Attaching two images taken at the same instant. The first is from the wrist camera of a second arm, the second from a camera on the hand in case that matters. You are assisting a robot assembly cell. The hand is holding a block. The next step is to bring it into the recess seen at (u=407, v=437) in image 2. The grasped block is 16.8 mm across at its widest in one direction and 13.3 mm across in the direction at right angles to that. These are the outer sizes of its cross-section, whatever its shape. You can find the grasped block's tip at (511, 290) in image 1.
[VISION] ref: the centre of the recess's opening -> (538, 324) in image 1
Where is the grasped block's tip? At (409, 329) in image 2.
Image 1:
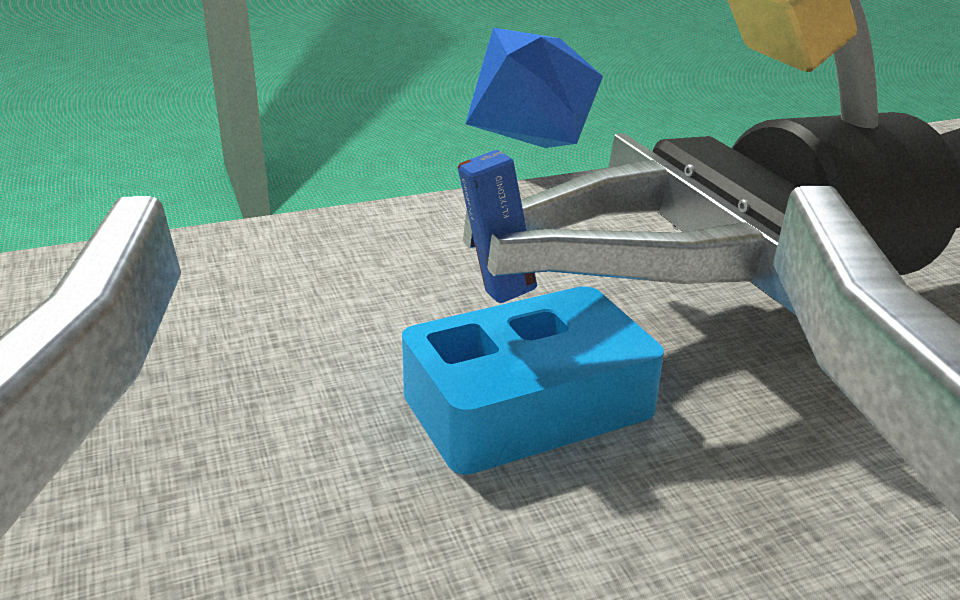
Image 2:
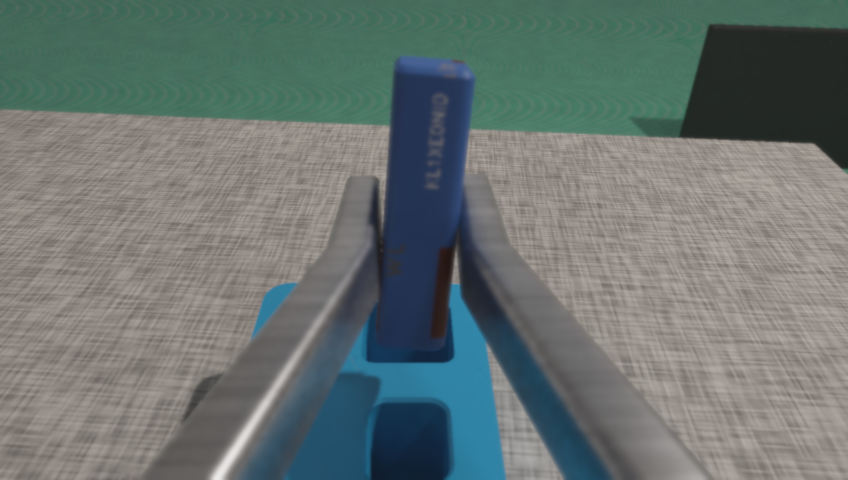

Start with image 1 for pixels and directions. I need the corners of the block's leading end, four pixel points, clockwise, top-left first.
(486, 291), (522, 276), (536, 288), (500, 304)
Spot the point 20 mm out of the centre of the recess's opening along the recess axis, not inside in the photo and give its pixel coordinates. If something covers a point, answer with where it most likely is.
(541, 278)
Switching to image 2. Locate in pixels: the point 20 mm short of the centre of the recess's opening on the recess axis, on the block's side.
(408, 365)
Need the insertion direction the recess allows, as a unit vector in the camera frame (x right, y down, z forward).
[-0.02, 0.83, 0.55]
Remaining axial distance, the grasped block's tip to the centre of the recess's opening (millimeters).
18 mm
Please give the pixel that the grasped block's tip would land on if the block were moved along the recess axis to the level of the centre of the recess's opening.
(408, 391)
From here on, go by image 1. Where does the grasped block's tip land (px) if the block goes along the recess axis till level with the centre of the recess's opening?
(509, 330)
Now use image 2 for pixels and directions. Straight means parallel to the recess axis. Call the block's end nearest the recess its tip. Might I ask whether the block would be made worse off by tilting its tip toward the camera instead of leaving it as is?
Yes
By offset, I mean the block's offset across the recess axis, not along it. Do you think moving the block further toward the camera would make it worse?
No
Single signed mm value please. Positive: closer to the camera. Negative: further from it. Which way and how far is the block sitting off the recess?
-12
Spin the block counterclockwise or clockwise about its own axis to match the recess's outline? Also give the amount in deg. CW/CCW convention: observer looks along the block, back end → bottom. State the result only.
0°
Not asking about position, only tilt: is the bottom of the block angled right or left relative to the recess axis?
left
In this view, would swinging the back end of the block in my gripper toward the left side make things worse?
No
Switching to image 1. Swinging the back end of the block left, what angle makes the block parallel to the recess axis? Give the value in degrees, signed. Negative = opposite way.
-12
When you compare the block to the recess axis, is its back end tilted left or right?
left
